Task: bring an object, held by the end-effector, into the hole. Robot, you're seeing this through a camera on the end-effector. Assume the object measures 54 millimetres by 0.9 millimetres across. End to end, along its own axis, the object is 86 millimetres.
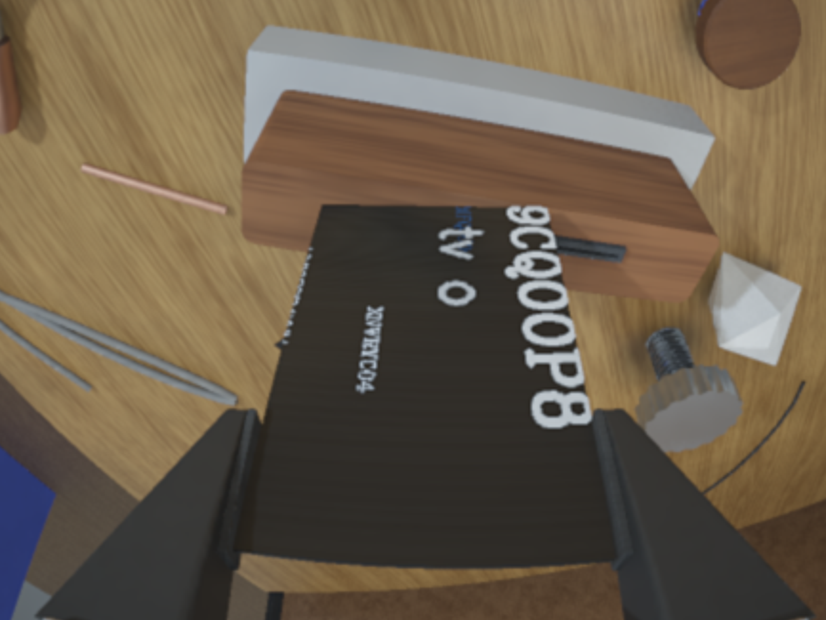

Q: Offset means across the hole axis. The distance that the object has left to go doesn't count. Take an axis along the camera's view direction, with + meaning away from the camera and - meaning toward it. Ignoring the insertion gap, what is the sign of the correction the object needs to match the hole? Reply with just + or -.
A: +
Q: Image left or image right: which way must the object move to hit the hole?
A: Image right
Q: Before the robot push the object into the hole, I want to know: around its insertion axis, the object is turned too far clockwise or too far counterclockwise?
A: Too far counterclockwise
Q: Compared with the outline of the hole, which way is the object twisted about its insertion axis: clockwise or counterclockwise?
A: It's twisted counterclockwise.
